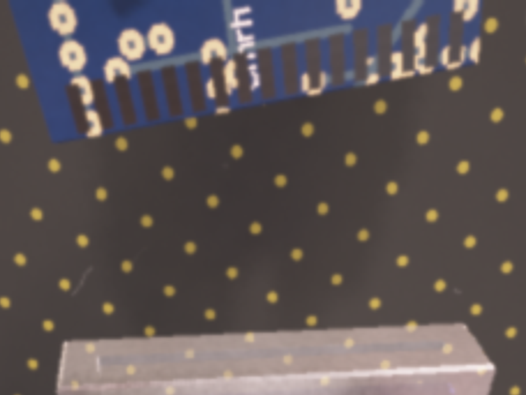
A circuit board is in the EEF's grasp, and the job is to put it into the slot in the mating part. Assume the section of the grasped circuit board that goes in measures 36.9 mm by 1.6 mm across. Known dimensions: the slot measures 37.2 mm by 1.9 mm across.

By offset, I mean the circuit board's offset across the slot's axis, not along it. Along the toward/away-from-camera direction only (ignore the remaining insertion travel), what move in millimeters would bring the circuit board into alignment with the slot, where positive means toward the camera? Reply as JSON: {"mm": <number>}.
{"mm": 3.2}
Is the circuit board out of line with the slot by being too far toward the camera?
No
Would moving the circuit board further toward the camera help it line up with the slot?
Yes
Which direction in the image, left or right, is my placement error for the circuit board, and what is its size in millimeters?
Left, 2.0 mm
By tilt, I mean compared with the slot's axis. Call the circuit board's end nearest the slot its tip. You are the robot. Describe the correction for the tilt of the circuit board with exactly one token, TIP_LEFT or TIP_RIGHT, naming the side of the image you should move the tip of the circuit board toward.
TIP_LEFT
